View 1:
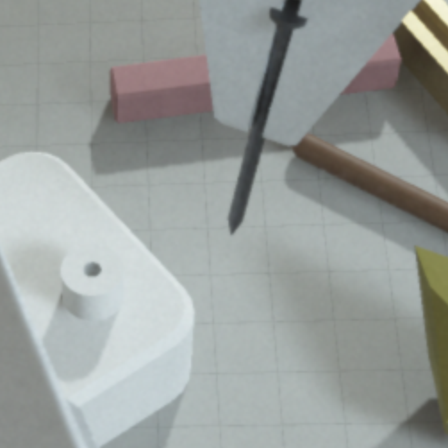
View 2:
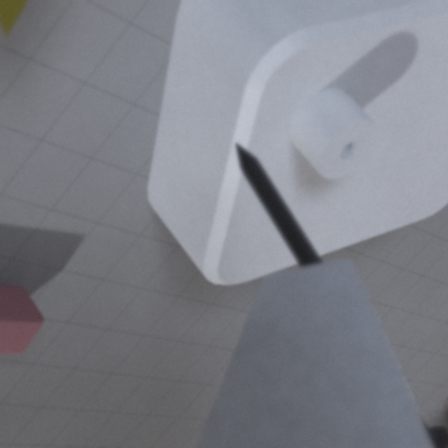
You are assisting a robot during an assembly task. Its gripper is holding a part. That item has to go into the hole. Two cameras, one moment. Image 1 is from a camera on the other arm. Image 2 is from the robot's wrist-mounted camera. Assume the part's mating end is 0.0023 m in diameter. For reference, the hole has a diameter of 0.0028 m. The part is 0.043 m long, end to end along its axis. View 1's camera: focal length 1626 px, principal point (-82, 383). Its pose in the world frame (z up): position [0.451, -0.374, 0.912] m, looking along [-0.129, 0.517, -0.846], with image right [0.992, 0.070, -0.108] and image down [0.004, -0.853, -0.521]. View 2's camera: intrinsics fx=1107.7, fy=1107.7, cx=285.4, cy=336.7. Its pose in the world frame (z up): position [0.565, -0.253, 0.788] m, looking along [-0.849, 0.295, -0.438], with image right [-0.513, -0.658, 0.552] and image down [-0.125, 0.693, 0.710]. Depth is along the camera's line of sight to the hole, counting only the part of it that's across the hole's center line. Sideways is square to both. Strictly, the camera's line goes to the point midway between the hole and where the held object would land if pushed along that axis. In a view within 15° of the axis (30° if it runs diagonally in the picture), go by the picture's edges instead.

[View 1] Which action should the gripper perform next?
Swing the part's back end 6.7° to the left and 4.9° nearer to the camera, pivoting on its tip. Move the part 20.1 mm to the left and 6.1 mm nearer to the camera. Then slide it straight in.
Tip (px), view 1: (231, 234)
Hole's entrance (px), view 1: (92, 269)
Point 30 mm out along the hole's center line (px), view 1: (88, 137)
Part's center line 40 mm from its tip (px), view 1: (286, 26)
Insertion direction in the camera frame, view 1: [0.11, 0.52, 0.85]
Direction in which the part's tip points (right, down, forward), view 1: [-0.02, 0.58, 0.81]
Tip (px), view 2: (236, 143)
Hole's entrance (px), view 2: (349, 150)
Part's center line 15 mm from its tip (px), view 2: (295, 238)
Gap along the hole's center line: 1.0 mm
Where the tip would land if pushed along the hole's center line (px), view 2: (231, 137)
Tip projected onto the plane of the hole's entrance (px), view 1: (231, 238)

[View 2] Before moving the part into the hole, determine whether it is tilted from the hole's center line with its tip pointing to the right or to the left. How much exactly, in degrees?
Right, 6.0°

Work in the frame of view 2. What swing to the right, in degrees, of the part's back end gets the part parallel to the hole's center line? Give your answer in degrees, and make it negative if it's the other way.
6.0
